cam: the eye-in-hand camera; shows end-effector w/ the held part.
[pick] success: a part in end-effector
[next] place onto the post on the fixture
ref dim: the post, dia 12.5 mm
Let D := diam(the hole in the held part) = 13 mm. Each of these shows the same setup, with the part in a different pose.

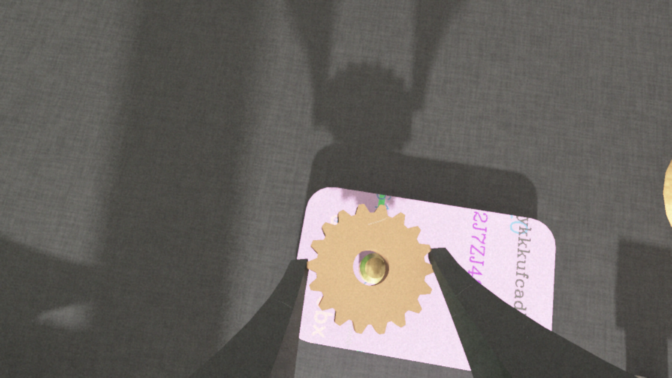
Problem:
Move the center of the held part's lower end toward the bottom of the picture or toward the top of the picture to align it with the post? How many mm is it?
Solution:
up, 0.3 mm
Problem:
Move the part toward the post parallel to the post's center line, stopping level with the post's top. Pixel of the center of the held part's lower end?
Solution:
(366, 268)

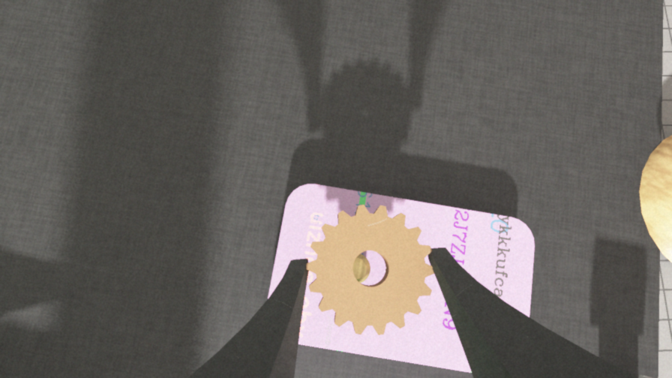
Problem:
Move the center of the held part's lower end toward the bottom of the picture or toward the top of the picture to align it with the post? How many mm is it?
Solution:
down, 0.4 mm
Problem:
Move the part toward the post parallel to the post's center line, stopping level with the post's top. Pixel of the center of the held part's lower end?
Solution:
(365, 267)

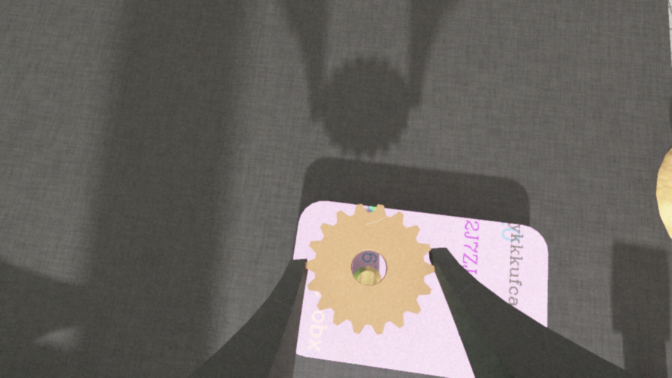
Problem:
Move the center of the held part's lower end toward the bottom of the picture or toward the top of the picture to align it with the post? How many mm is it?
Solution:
down, 5.0 mm
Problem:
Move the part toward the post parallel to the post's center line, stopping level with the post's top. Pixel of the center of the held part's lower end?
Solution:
(366, 269)

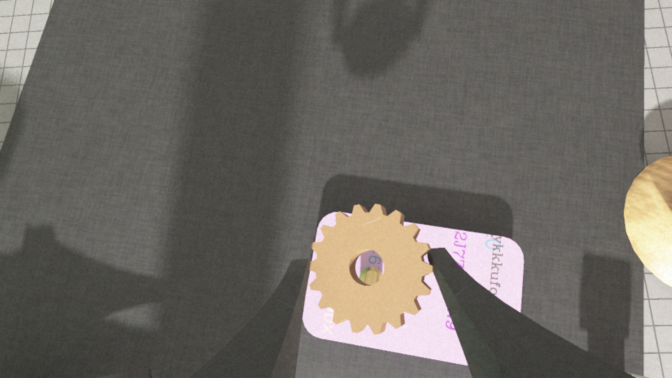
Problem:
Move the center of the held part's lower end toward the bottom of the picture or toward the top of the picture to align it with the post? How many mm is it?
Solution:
down, 3.7 mm
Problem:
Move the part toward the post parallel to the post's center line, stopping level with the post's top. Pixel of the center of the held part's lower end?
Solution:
(369, 271)

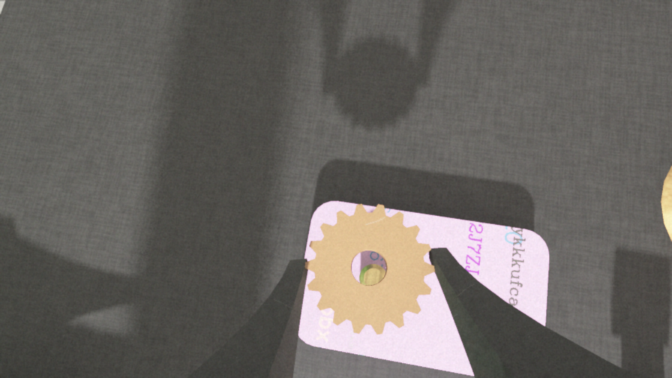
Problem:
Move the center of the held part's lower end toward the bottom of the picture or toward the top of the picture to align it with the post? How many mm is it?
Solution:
down, 3.8 mm
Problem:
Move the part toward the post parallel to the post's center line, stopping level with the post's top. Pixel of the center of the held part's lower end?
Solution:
(368, 269)

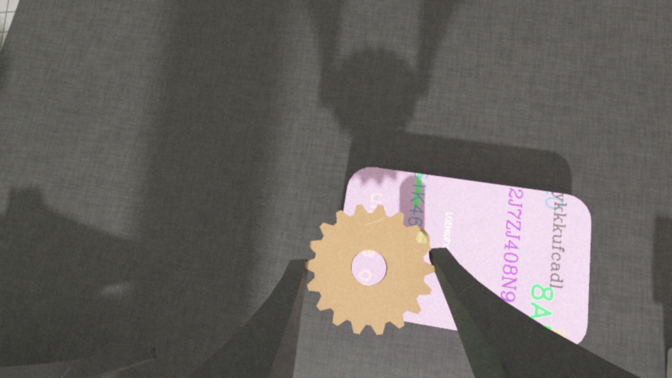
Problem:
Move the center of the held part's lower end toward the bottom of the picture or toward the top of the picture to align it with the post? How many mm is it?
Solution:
up, 12.2 mm
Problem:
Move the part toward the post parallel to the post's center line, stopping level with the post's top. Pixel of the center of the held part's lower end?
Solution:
(368, 268)

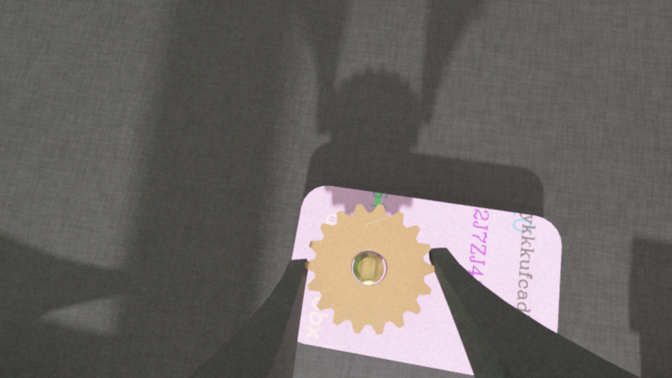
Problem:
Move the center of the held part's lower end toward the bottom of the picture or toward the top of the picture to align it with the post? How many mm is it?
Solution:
0.0 mm
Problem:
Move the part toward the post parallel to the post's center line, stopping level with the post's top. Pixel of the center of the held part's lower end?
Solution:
(368, 268)

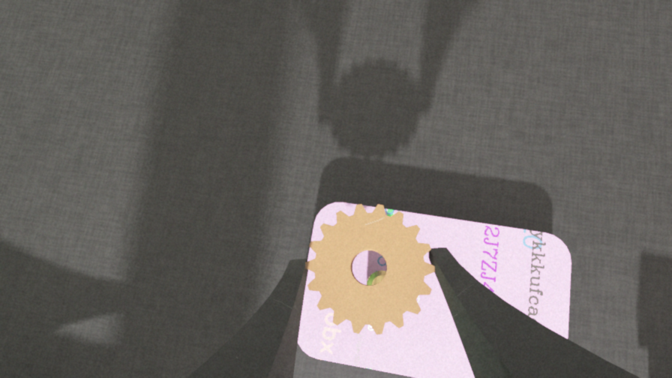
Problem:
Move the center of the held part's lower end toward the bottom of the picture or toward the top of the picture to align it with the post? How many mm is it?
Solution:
down, 7.0 mm
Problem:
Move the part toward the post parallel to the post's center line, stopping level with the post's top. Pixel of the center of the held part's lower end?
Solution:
(369, 268)
